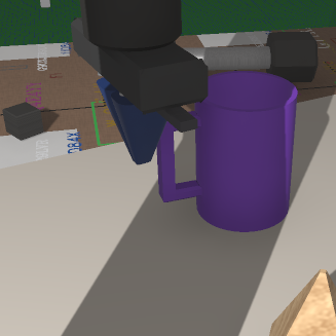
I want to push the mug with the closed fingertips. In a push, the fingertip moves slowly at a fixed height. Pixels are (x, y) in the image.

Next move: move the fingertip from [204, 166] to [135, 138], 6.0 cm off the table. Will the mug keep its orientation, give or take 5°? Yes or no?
No

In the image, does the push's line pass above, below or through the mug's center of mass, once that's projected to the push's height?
Below it

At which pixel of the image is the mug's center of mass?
[235, 158]
